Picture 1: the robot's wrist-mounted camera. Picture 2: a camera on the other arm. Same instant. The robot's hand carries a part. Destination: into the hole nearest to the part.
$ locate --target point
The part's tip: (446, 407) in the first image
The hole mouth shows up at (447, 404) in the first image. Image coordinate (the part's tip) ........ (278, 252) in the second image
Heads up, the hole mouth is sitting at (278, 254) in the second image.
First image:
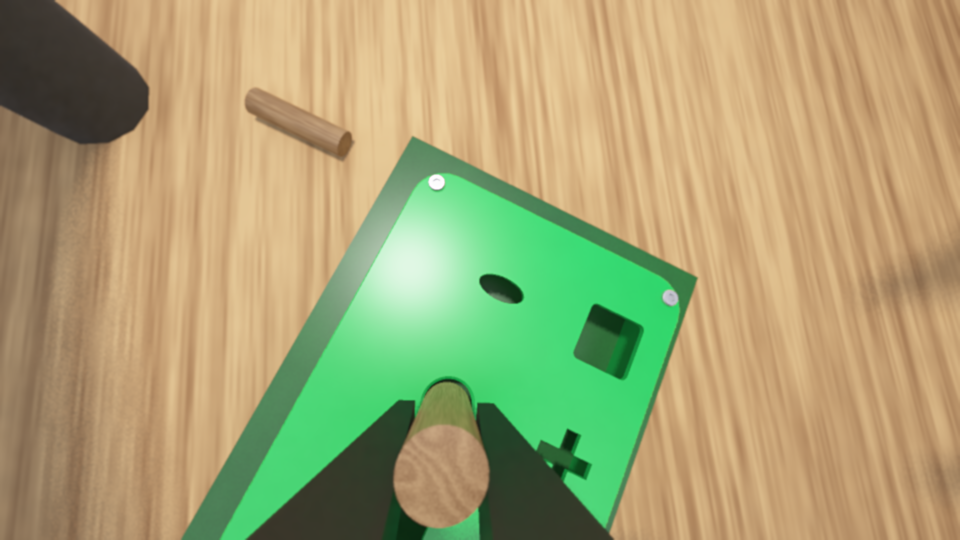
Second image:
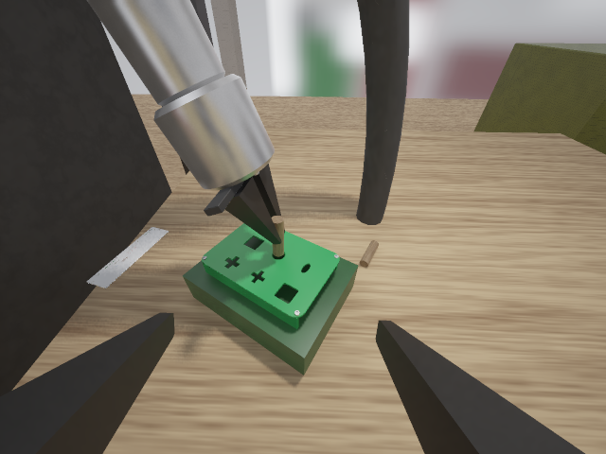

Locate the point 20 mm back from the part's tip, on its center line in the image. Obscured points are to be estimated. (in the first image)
(445, 425)
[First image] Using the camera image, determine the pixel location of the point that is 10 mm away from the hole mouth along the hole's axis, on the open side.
(448, 413)
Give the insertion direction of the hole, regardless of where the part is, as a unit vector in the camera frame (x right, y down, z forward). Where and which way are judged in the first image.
[-0.10, 0.16, 0.98]
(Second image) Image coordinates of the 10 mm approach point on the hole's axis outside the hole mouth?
(278, 248)
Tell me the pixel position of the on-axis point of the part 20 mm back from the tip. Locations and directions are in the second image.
(278, 239)
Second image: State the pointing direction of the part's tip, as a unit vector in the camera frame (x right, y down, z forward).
[-0.04, 0.76, 0.65]
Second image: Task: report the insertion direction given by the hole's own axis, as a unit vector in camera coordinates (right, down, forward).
[-0.01, 0.75, 0.66]
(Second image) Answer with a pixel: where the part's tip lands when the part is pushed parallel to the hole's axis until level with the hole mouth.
(278, 254)
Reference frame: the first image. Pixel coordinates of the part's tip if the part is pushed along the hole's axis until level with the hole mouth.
(446, 404)
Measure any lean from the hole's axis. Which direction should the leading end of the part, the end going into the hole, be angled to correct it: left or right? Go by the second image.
right
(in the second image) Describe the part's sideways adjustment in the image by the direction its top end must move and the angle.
Left, 2°
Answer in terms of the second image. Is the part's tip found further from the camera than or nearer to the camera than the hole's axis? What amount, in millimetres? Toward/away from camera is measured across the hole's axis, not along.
Further, 0.4 mm
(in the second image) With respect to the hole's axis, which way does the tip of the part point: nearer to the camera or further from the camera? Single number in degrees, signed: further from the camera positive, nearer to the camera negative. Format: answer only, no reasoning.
-1
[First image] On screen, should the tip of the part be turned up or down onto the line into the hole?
up
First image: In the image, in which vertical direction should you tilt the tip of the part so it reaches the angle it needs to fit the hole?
Up
